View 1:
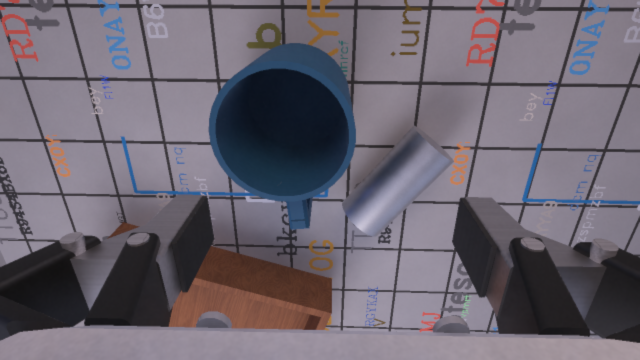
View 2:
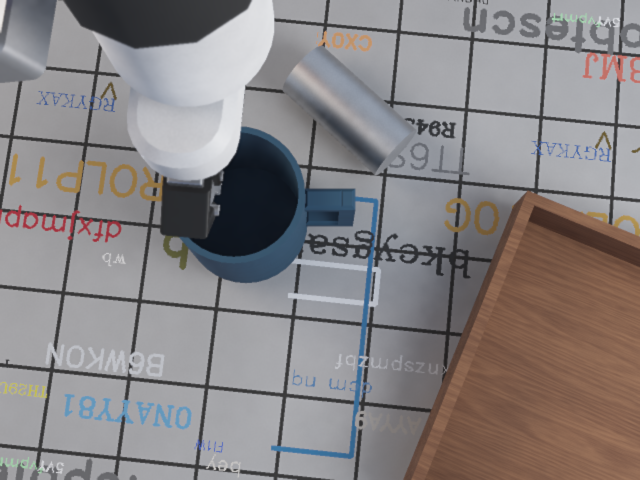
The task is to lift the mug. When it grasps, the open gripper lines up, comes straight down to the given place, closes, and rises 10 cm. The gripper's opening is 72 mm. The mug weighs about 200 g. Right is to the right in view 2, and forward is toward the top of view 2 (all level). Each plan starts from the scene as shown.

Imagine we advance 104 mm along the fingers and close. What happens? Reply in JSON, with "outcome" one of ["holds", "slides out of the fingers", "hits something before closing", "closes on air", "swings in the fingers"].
{"outcome": "holds"}

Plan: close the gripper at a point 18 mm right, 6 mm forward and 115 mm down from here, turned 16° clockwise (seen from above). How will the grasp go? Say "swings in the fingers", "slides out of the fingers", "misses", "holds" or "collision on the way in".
holds

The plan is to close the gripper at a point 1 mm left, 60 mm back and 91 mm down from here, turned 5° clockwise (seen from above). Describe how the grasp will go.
It's held firmly, and lifts cleanly.

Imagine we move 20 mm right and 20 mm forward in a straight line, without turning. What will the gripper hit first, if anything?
Nothing

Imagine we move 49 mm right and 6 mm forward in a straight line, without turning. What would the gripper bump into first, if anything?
Nothing

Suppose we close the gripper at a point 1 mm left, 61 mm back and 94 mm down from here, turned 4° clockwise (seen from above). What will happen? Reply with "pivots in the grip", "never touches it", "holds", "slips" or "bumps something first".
holds

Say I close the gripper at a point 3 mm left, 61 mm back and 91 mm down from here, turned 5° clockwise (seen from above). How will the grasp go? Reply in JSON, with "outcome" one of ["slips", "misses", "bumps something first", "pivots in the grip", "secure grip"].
{"outcome": "secure grip"}

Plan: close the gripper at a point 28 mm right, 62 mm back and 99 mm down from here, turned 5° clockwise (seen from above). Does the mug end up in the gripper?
No

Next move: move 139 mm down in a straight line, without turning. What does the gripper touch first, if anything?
The mug

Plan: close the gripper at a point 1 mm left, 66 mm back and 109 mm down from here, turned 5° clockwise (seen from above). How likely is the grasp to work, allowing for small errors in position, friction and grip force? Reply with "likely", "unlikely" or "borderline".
likely
